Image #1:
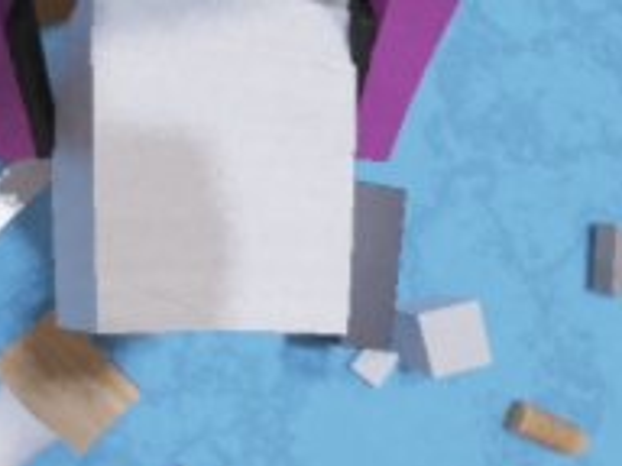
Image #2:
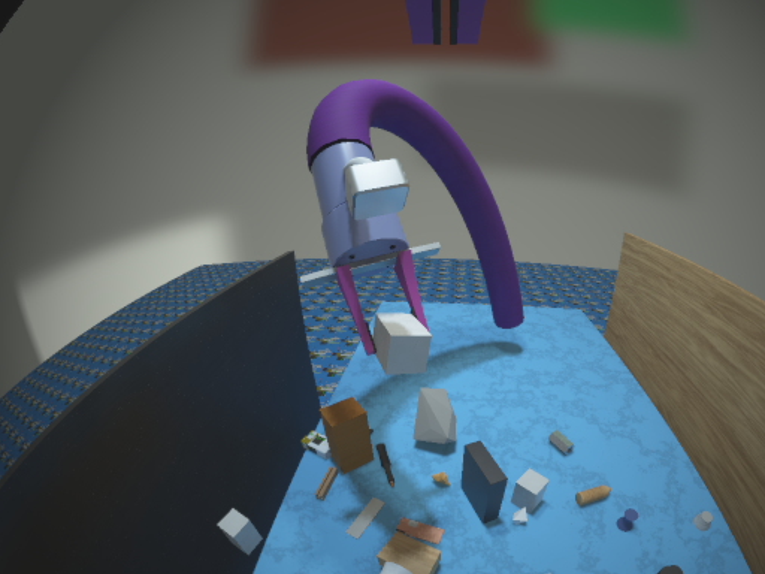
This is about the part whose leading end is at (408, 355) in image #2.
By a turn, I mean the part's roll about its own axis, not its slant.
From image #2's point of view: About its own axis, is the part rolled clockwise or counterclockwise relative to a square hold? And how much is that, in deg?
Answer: Clockwise, 18°
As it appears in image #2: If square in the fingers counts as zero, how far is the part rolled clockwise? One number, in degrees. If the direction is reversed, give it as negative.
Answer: 18
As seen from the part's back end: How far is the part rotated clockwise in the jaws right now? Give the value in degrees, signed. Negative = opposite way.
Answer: -18
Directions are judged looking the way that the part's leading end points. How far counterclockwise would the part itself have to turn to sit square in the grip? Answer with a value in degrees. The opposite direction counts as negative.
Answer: -18
